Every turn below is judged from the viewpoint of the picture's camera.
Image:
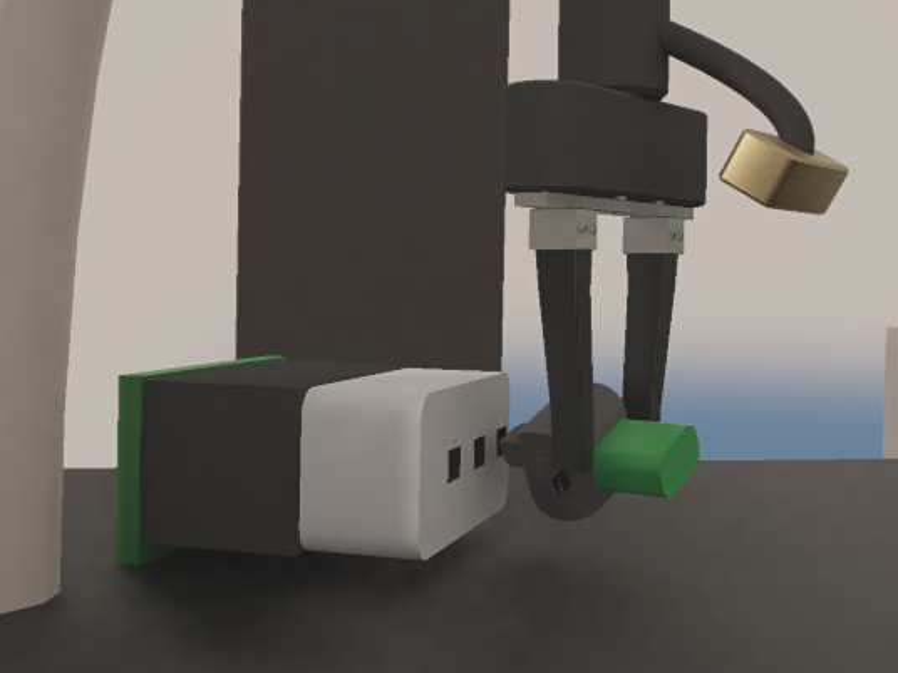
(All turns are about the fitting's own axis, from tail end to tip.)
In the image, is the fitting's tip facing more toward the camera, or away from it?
away
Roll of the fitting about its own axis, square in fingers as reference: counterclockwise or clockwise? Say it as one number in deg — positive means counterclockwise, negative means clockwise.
25
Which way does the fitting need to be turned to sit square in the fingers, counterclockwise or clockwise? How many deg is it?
clockwise, 25°
